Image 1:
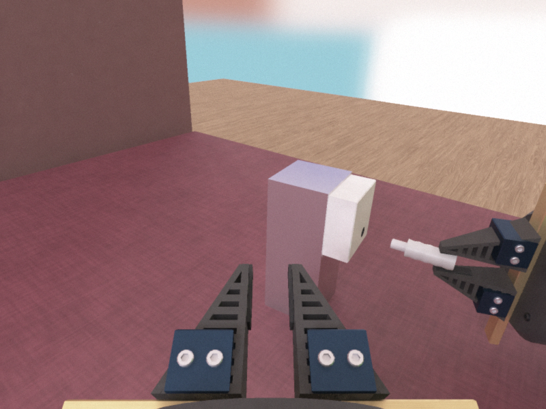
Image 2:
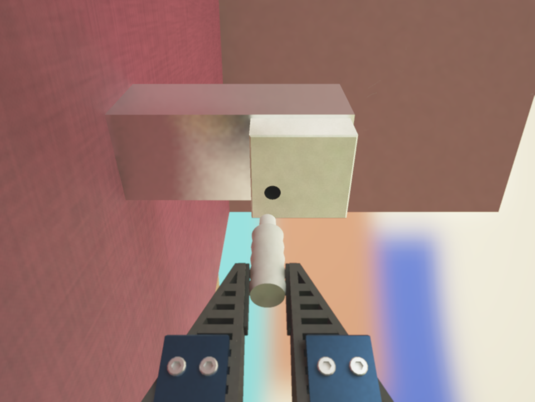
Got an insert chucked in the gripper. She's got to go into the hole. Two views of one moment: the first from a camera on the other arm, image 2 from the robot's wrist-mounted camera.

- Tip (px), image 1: (391, 243)
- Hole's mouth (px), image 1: (362, 232)
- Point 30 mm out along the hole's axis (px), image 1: (407, 244)
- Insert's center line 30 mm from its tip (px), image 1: (438, 257)
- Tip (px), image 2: (267, 220)
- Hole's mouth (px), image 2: (272, 192)
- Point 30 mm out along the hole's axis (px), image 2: (273, 235)
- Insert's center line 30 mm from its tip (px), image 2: (267, 274)
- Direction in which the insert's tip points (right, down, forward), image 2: [0.00, -0.56, 0.83]
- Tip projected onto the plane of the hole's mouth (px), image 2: (267, 192)
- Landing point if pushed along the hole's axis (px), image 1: (362, 234)

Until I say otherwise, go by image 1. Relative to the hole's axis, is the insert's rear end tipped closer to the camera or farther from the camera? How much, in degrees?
0°
